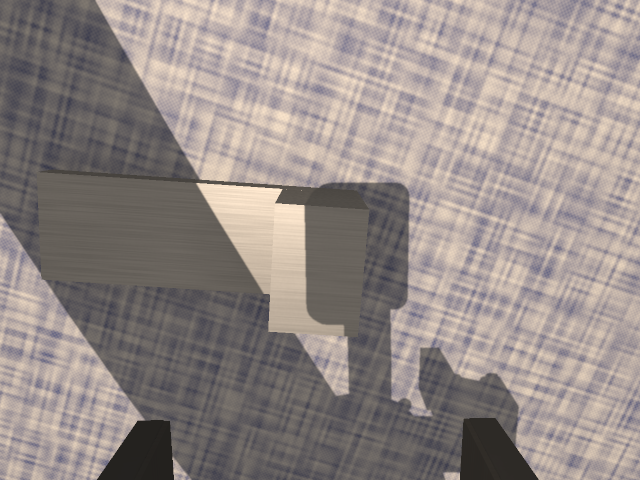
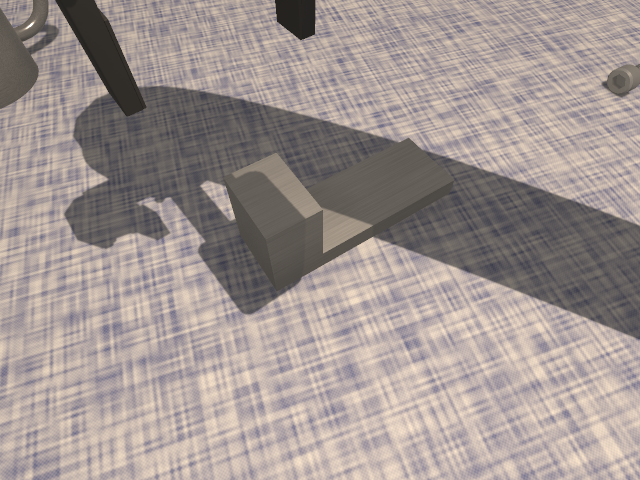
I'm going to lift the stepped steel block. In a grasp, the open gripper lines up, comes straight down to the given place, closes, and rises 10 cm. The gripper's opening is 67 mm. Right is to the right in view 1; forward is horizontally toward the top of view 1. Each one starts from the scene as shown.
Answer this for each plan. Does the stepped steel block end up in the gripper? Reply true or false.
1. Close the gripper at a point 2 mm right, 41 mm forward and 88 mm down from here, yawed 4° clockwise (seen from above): true
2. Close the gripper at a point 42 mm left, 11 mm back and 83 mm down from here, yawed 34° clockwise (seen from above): false
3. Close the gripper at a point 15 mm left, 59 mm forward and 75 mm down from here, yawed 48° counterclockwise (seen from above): false
